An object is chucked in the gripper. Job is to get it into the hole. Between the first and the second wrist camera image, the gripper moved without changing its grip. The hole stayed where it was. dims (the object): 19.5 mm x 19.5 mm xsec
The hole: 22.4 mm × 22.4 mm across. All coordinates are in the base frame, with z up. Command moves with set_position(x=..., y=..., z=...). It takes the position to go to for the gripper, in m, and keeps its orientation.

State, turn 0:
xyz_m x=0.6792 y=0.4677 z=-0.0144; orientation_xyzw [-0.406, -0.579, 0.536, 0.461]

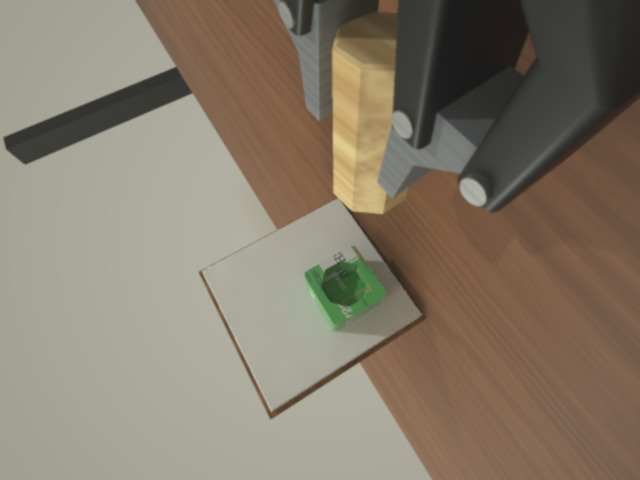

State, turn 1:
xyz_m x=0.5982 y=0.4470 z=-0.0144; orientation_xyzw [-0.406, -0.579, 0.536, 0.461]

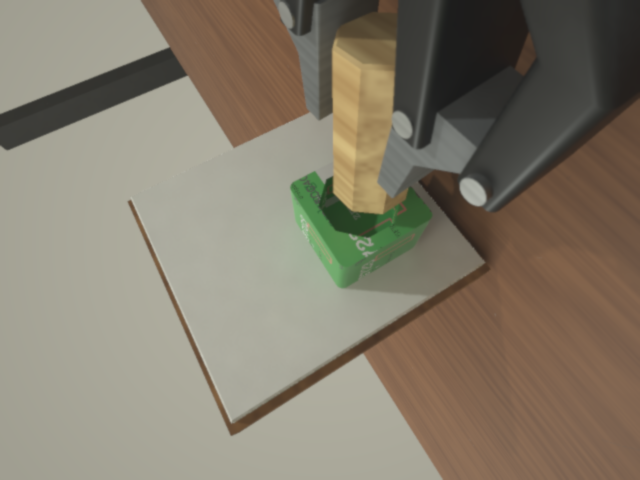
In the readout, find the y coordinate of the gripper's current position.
0.4470
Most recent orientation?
[-0.406, -0.579, 0.536, 0.461]
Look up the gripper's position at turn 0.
x=0.6792 y=0.4677 z=-0.0144
